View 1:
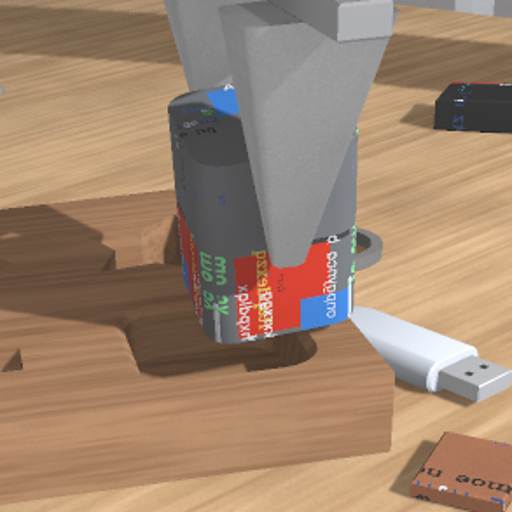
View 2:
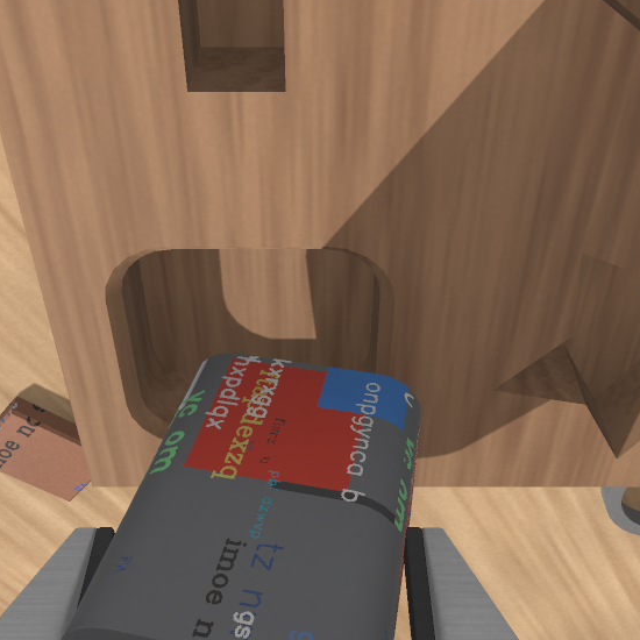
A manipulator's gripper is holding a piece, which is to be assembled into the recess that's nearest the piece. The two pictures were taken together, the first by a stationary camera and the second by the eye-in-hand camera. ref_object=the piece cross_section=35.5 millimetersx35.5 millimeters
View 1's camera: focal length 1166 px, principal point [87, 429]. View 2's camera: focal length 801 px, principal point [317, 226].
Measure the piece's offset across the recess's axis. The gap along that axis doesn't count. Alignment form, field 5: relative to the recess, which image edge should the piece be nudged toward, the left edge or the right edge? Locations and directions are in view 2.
Left edge

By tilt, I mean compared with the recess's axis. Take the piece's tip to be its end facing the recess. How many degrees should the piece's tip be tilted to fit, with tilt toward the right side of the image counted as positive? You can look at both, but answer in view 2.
-12°

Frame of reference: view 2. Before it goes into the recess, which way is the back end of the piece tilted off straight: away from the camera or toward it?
The back end is tilted 4° toward the camera.

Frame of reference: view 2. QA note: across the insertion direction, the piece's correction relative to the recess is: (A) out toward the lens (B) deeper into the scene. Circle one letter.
A

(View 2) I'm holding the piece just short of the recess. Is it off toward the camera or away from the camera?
It's off away from the camera.

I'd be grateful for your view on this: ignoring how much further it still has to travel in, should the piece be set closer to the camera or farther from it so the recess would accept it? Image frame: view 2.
closer
